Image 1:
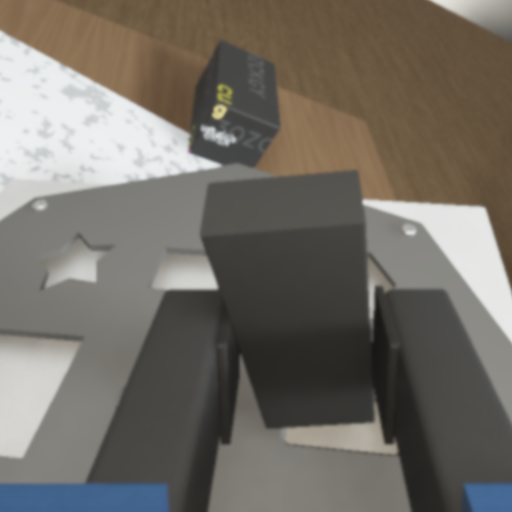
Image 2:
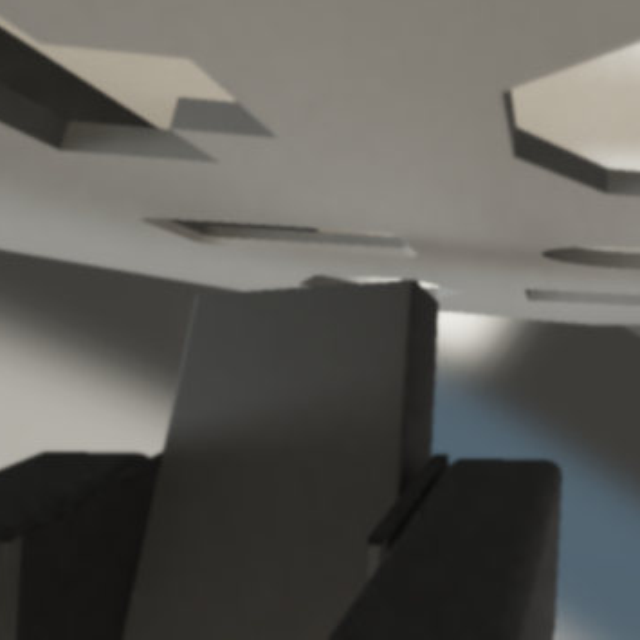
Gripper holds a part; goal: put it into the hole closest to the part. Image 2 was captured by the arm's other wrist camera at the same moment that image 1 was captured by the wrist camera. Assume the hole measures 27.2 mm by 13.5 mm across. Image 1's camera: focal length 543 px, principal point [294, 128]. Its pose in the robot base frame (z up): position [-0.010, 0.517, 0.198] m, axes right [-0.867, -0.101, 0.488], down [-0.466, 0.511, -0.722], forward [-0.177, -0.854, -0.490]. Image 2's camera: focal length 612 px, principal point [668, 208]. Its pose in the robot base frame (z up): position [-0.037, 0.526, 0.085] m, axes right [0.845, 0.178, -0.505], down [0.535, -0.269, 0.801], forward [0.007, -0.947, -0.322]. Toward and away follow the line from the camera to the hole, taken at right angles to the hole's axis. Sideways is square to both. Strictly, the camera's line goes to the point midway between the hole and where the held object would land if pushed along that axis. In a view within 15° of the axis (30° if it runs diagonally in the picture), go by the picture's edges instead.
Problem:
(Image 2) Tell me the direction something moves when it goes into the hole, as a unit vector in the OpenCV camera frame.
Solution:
[0.02, -0.96, 0.28]

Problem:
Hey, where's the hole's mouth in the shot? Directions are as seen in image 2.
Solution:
[292, 239]

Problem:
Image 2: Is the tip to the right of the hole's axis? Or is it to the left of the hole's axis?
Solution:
right

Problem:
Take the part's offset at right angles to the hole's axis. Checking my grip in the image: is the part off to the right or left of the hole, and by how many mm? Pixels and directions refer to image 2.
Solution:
Right, 5 mm

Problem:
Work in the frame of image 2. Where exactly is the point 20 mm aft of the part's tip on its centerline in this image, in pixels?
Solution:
[306, 465]

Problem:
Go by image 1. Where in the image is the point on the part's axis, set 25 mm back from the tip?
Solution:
[308, 345]

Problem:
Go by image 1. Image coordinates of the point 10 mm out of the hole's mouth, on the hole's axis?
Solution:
[344, 393]

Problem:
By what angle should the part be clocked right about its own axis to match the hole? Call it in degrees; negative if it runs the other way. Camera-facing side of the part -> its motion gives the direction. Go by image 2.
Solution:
6

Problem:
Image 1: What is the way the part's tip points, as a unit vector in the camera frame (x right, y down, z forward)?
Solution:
[0.11, 0.77, 0.62]

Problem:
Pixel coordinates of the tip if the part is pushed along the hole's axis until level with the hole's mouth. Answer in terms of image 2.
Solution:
[338, 240]

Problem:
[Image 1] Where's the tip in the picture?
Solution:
[318, 400]

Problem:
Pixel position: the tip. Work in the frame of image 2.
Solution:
[327, 299]

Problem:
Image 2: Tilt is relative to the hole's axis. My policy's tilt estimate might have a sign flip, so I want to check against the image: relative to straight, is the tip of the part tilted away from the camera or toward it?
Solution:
The tip is tilted away from the camera.

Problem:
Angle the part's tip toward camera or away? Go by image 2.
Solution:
toward

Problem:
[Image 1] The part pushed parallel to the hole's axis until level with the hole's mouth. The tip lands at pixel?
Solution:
[318, 419]

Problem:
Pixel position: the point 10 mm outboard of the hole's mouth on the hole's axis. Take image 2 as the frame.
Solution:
[277, 314]

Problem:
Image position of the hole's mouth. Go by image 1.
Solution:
[342, 418]

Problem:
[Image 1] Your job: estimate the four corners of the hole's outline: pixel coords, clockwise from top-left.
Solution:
[290, 388], [396, 398], [400, 452], [283, 440]

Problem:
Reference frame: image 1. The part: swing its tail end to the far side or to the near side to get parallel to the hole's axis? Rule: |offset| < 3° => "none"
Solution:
far side

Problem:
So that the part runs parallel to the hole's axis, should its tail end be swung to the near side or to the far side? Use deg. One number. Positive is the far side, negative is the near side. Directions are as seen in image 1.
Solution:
9
